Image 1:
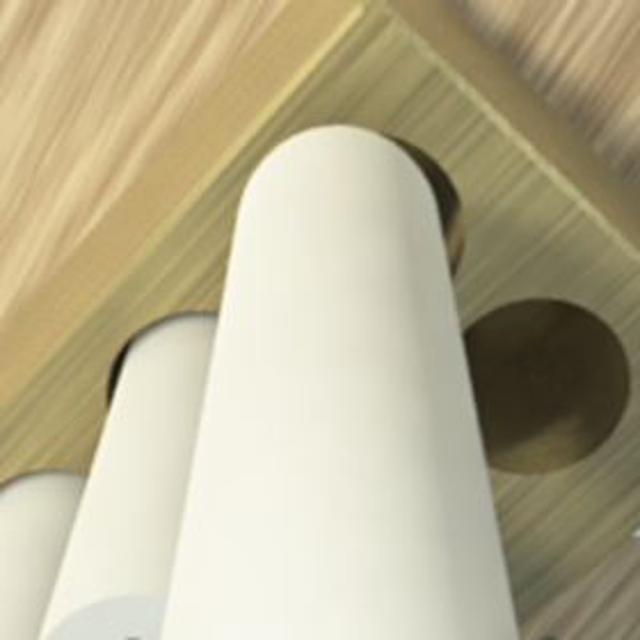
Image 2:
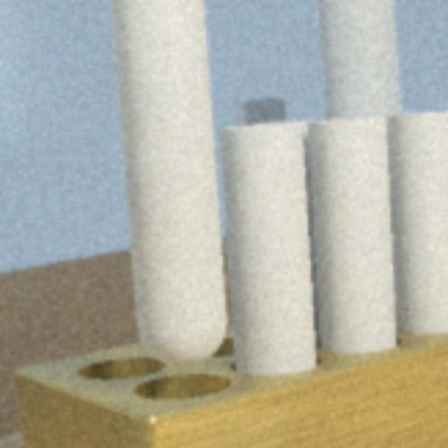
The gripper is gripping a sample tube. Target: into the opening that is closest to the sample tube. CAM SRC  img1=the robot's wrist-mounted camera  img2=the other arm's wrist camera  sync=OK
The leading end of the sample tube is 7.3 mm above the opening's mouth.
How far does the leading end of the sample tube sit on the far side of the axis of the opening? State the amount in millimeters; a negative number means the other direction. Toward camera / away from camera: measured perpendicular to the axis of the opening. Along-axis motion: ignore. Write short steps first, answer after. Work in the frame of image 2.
Image 2: tip at (185, 364), opening at (182, 386)
Image 1: tip at (338, 200), opening at (363, 234)
Let g be the gap along the axis, d the offset away from image 2's camera, and s the offset to the right in image 2
s ≈ 1.2 mm
In image 2 it looks 5.3 mm out along the axis: 0.97 g + 0.25 d = 5.3
In image 1 it looks -4.1 mm out along the axis: 0.32 g + 0.93 d + 0.2 s = -4.1
Solving: g = 7.3 mm, d = -7.2 mm
Answer: -7.2
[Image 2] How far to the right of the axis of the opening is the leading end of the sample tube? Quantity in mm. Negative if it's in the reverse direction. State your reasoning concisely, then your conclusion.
Tip at (185, 364), opening at (182, 386)
Gap along the axis ≈ 7.3 mm
Pushed straight in, it lands at (187, 393)
Its miss has a component of 4.8 px to the right
Scale that way ≈ 3.98 px/mm
Offset = 4.8 / 3.98 = 1.2 mm
Answer: +1.2
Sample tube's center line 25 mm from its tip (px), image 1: (338, 275)
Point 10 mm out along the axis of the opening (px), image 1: (364, 262)
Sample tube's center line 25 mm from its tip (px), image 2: (177, 265)
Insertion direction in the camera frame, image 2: [0.06, 0.99, 0.15]
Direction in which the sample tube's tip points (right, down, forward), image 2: [0.06, 0.99, 0.15]
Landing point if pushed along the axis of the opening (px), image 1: (338, 181)
